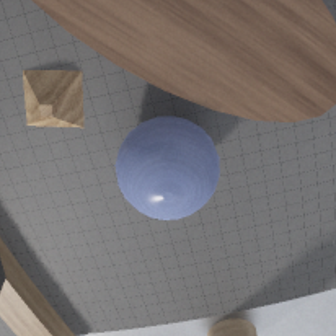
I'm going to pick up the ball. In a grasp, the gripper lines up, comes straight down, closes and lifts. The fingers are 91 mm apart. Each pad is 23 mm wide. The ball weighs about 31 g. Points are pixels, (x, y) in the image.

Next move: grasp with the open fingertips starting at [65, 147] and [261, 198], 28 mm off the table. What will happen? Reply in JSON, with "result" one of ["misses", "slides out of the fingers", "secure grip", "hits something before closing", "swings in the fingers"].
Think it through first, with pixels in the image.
Way in: clear.
The fingers overlap it by 18 mm from their tips.
Width at the pads: 44 mm
Once gripped, the pads press on it about 10° from head-on.
Weight: about 31 g
Center of mass: [167, 167], 1 mm horizontally from the middle of where it's gripped
The pads can hold that.
Answer: {"result": "secure grip"}
